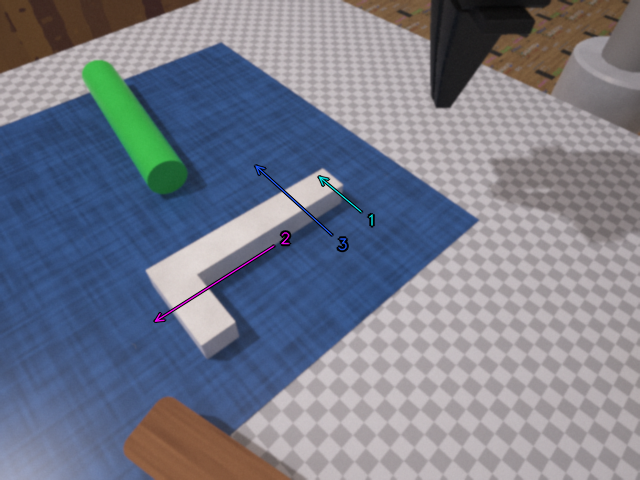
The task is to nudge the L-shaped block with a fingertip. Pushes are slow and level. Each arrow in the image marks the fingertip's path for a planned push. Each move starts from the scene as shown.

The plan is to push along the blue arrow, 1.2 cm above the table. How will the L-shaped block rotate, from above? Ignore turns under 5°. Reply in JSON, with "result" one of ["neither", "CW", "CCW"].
{"result": "CCW"}

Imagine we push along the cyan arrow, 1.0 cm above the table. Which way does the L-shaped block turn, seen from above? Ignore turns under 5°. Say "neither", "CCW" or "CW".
CCW
